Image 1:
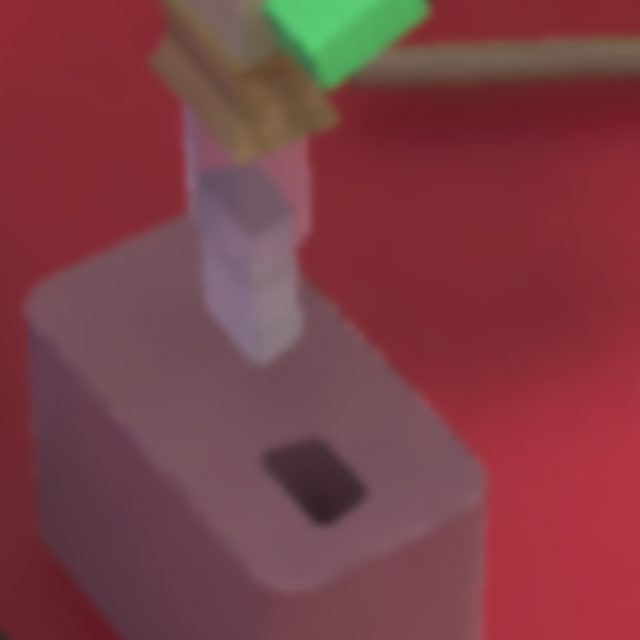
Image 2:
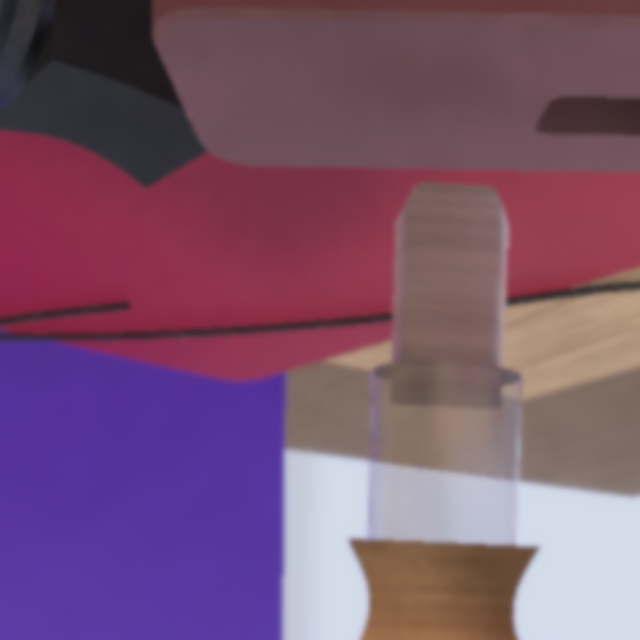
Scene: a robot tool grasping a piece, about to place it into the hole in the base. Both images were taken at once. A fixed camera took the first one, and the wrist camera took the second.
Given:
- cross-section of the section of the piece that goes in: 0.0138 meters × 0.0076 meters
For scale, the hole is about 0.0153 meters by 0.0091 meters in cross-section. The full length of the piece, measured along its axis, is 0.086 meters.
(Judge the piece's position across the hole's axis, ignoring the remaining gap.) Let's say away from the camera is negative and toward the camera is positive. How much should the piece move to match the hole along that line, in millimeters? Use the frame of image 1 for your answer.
+15.9 mm

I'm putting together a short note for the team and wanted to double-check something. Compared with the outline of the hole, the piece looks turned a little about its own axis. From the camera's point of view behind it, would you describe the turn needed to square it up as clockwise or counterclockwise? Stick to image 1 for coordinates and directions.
Counterclockwise

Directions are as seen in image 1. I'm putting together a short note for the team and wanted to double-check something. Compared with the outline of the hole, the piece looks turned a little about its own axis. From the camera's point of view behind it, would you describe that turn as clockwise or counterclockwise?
Clockwise

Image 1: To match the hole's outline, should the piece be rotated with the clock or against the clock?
against

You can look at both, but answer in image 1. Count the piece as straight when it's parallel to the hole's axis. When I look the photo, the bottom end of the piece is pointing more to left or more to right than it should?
right

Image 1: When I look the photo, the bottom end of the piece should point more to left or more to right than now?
left

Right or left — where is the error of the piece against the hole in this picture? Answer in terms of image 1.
Left

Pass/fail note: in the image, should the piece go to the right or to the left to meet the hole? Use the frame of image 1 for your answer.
To the right

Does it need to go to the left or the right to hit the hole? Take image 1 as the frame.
right
